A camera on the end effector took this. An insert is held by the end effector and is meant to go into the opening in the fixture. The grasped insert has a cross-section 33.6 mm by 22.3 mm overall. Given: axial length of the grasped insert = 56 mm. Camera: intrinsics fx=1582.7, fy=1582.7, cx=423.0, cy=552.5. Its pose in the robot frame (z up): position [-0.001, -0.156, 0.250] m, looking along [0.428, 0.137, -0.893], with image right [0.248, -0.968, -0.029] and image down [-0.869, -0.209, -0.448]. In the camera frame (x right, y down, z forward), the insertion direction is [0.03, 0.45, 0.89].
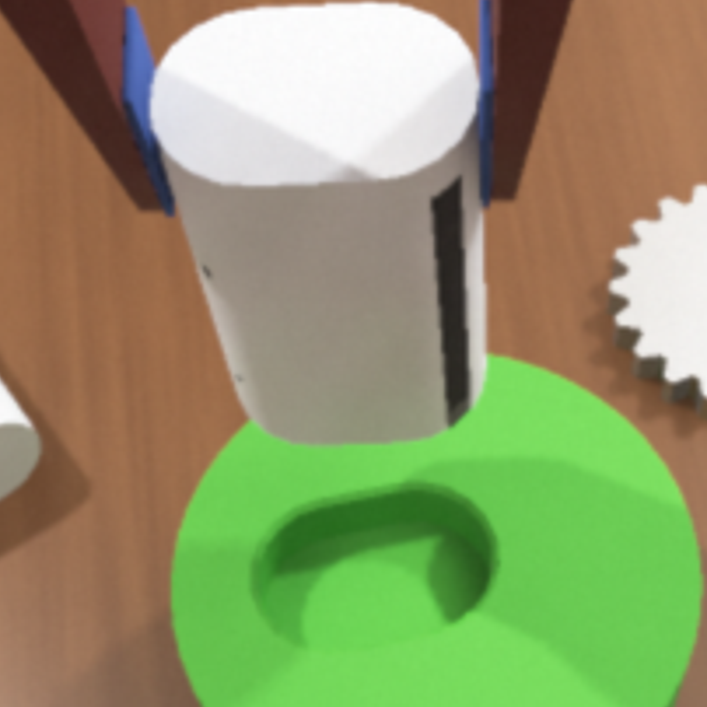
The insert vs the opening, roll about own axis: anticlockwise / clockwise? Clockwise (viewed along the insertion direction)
clockwise
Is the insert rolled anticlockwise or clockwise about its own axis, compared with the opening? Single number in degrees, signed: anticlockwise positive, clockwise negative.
-11
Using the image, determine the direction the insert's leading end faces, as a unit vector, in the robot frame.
[0.06, 0.00, -1.00]
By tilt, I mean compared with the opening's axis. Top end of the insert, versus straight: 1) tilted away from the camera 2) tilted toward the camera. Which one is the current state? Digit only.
2
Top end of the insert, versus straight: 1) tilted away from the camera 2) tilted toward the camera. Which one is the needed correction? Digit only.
1
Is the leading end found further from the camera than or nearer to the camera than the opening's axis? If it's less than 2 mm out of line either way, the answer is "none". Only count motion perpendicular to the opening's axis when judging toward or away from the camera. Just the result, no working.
further
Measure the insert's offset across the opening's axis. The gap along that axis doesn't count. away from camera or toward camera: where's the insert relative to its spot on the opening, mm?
away from camera, 14 mm
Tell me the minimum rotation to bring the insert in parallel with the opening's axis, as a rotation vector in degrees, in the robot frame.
[0, 3, 0]
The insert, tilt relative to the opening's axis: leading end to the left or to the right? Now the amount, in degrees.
right, 1°
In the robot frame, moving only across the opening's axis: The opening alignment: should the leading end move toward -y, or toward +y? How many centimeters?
-y, 0.4 cm
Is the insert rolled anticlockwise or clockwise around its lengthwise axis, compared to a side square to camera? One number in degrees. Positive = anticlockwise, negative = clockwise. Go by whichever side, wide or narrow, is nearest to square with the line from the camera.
-8
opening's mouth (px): [374, 565]
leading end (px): [360, 370]
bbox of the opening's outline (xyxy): [256, 487, 492, 647]
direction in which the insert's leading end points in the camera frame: [0.05, 0.40, 0.92]
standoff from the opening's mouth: 3.1 cm
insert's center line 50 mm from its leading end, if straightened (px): [329, 110]
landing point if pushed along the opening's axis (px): [373, 482]
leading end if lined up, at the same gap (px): [361, 461]
